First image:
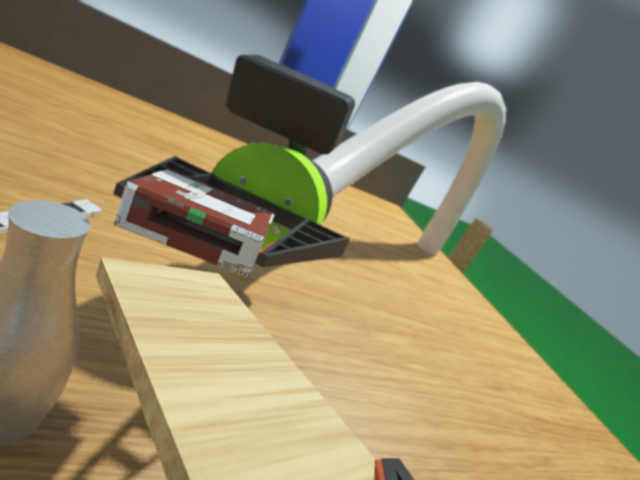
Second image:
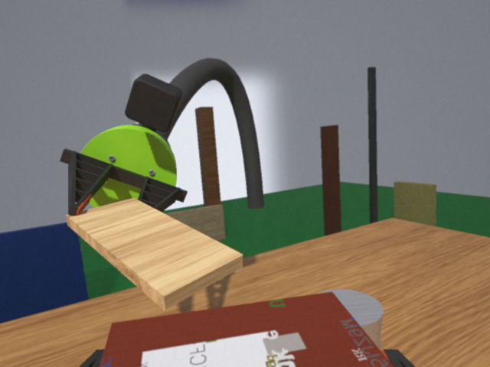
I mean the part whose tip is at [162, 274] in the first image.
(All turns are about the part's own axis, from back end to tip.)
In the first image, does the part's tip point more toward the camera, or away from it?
Away
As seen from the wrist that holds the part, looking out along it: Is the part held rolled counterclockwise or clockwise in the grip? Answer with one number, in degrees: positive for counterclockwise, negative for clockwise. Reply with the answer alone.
-28
